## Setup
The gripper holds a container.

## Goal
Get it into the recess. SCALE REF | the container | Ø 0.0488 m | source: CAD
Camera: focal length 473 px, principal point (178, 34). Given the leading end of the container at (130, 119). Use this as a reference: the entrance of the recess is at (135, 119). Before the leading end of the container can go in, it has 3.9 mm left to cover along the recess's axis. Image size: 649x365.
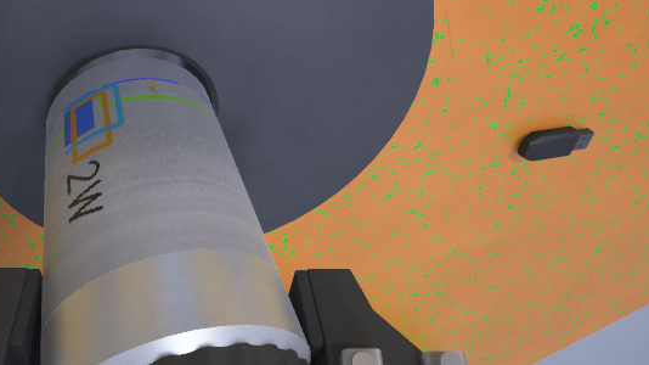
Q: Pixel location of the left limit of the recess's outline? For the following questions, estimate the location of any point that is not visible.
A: (54, 134)
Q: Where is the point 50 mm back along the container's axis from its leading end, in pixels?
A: (159, 280)
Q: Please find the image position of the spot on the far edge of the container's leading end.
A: (138, 168)
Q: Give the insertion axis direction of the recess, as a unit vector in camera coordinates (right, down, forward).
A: [-0.19, -0.48, 0.86]
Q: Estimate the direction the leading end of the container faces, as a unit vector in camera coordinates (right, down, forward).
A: [-0.21, -0.54, 0.81]
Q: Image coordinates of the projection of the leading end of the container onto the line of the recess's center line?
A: (136, 127)
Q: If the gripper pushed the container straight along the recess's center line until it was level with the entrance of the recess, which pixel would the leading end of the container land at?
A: (128, 111)
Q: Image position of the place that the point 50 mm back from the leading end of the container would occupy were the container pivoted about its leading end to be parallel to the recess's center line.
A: (153, 270)
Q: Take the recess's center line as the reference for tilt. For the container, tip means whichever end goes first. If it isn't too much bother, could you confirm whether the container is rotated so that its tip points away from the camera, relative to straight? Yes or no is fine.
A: No
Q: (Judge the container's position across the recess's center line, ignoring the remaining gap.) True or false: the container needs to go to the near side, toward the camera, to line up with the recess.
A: False
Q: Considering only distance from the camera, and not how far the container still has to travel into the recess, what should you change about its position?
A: Move it farther from the camera
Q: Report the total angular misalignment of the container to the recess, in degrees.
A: 4.5°
